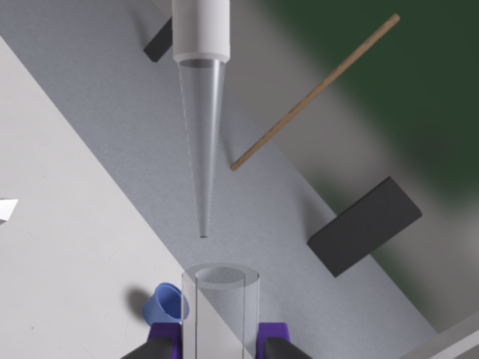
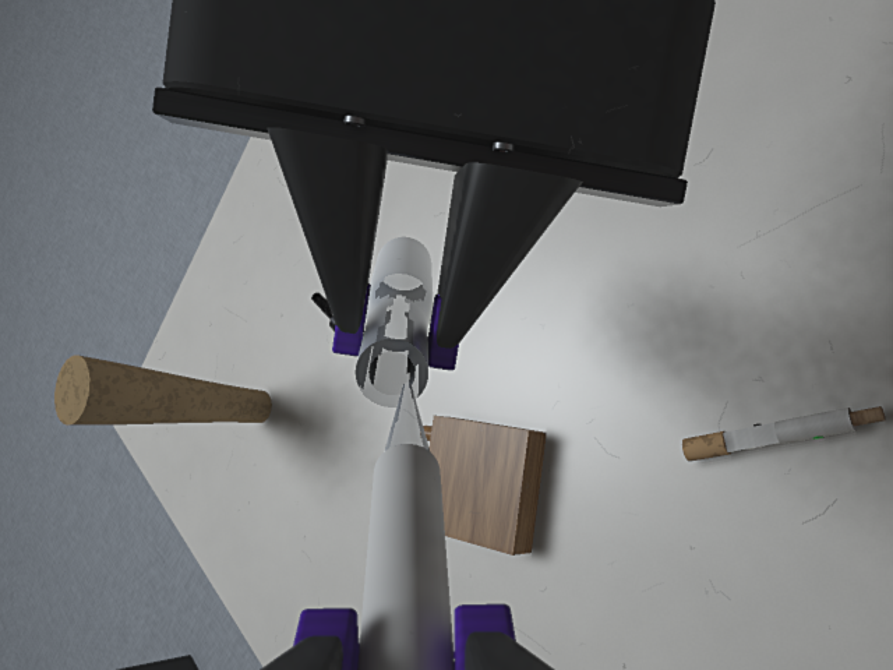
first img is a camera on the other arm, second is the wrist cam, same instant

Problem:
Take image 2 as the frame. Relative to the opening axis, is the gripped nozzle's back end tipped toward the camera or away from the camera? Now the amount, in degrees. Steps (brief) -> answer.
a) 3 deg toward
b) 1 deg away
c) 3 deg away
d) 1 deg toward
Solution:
If it were straight, the gripped nozzle would be seen about 21° from end-on
It's seen about 24° from end-on
Its back end leans 24 - 21 = 3° away from the camera, so its tip points toward the camera
Answer: c

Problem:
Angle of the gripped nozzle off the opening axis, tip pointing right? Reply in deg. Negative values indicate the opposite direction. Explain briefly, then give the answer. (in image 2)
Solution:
Tip at (407, 386)
50 mm back along its center line: (406, 517)
If it were straight, that would be at (401, 504)
The difference has a component of 7.0 px right
At about 6.5 px/mm, that's 7.0 / 6.5 = 1.1 mm
Its back end leans asin(1.1 / 50) = 1° that way, so its tip points left
Answer: -1

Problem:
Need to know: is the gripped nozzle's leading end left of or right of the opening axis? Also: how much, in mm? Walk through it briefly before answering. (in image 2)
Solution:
Tip at (407, 386), opening at (392, 373)
Gap along the axis ≈ 8.4 mm
Pushed straight in, it lands at (408, 372)
Its miss has a component of 16.0 px right
Scale that way ≈ 4.45 px/mm
Offset = 16.0 / 4.45 = 3.6 mm
Answer: 3.6 mm right
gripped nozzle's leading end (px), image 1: (204, 237)
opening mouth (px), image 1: (220, 274)
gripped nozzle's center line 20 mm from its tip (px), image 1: (202, 140)
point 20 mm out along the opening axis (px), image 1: (221, 181)
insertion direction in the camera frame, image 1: [-0.02, 0.99, 0.12]
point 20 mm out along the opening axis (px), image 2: (388, 408)
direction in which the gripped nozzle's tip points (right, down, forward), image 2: [-0.03, -0.35, 0.94]
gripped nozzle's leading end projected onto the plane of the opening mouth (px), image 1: (203, 275)

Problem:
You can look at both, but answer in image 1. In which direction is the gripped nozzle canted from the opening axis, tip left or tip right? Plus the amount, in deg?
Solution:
1 deg right
